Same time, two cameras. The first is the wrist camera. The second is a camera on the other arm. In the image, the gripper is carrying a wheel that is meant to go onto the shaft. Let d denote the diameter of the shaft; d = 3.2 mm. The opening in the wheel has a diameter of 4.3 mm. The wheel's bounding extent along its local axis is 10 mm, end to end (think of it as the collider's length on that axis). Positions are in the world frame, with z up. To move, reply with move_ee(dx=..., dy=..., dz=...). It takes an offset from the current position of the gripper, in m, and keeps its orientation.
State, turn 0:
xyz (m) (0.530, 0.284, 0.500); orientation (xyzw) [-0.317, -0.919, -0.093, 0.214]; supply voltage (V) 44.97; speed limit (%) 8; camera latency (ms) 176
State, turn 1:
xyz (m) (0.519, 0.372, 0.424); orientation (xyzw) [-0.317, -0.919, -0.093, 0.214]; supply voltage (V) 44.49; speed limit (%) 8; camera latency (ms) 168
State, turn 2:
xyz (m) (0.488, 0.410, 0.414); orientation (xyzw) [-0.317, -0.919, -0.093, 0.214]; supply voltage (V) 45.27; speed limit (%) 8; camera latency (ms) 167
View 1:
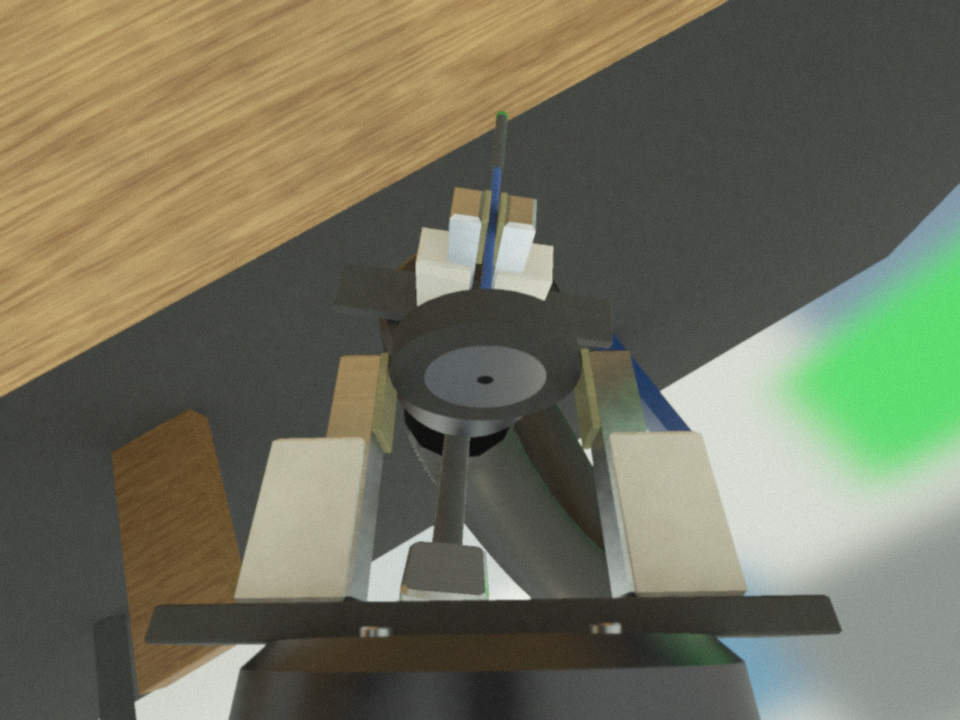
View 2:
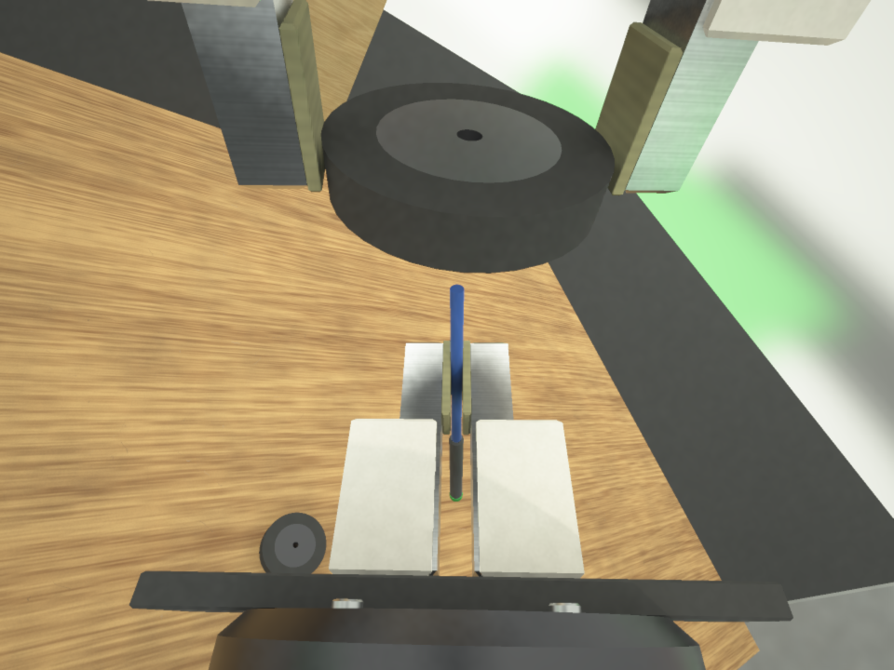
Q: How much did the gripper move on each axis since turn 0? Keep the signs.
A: (-0.042, 0.126, -0.086)

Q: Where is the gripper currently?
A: (0.488, 0.410, 0.414)

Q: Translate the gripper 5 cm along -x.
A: move_ee(dx=-0.050, dy=0.000, dz=0.000)
